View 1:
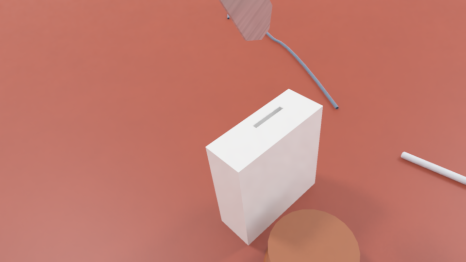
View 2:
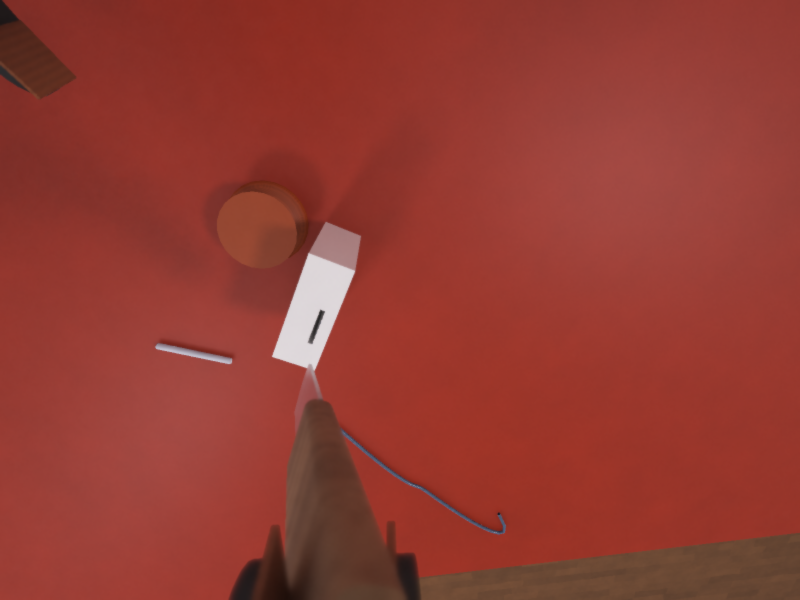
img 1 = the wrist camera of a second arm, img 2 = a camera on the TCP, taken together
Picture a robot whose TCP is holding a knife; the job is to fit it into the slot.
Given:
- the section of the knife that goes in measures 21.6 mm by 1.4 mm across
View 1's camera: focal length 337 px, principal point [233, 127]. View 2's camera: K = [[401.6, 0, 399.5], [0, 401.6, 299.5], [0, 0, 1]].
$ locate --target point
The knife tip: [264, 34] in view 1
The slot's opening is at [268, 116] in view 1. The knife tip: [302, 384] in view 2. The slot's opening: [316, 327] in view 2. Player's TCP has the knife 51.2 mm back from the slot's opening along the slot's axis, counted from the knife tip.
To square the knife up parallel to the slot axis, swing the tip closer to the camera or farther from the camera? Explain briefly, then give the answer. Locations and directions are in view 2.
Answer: Tip at [302, 384]
50 mm back along its center line: [306, 413]
If it were straight, that would be at [277, 469]
The difference has a component of 49.7 px closer to the camera
At about 2.26 px/mm, that's 49.7 / 2.26 = 22.0 mm
Its tail end leans asin(22.0 / 50) = 26° that way, so its tip points farther from the camera
Final answer: Closer
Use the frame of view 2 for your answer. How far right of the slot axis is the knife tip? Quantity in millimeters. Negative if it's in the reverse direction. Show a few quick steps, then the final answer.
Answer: Tip at [302, 384], slot at [316, 327]
Gap along the axis ≈ 51.2 mm
Pushed straight in, it lands at [318, 331]
Its miss has a component of 3.3 px right
Scale that way ≈ 1.77 px/mm
Offset = 3.3 / 1.77 = 1.9 mm
Final answer: 1.9
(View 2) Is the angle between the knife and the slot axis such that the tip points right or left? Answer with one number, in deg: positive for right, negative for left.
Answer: -5
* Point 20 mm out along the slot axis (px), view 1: [267, 88]
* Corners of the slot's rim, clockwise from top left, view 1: [252, 125], [279, 106], [283, 108], [256, 127]
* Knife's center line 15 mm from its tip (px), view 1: [252, 12]
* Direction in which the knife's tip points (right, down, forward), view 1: [0.45, 0.45, 0.77]
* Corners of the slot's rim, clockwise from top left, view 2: [320, 309], [325, 311], [312, 344], [307, 342]
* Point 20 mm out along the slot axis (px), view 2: [310, 345]
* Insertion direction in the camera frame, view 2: [-0.05, -0.40, 0.91]
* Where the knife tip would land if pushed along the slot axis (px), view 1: [267, 113]
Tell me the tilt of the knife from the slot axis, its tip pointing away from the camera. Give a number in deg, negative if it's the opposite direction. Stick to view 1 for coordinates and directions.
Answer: 18
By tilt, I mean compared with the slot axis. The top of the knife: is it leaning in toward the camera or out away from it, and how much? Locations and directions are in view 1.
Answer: In toward the camera, 18 degrees
